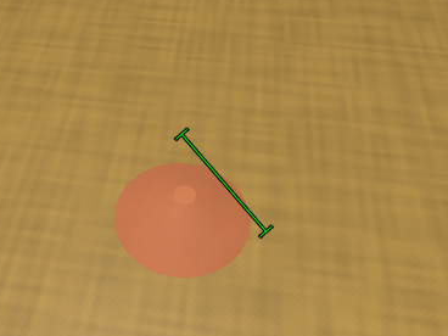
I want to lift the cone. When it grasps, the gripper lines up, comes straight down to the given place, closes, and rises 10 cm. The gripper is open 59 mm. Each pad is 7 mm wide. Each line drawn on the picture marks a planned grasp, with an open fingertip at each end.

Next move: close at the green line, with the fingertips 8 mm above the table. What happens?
The fingers miss it, and close on air.
